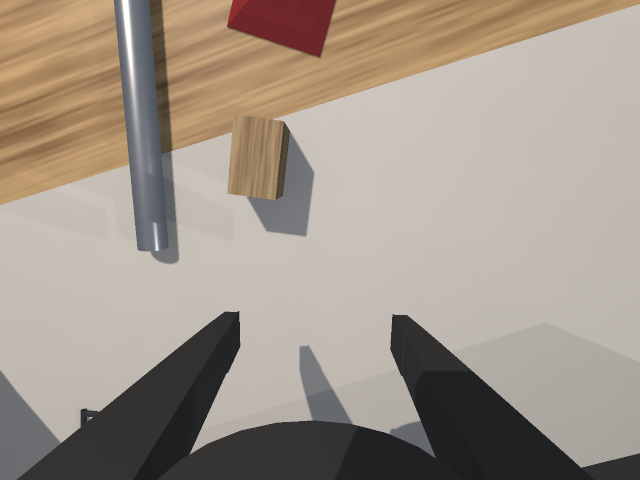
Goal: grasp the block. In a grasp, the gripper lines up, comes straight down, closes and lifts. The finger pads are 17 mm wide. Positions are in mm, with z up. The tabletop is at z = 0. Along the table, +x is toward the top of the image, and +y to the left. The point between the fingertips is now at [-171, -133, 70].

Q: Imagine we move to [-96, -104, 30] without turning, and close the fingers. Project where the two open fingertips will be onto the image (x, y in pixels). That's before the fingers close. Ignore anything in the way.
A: [195, 160] and [324, 163]

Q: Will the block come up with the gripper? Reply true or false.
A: true

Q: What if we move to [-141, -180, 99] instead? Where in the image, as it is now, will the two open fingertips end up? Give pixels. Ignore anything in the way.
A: [354, 286] and [548, 290]

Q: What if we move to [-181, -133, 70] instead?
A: [241, 350] and [390, 353]

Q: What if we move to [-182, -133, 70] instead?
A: [241, 352] and [390, 355]

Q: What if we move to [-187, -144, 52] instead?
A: [270, 342] and [402, 345]
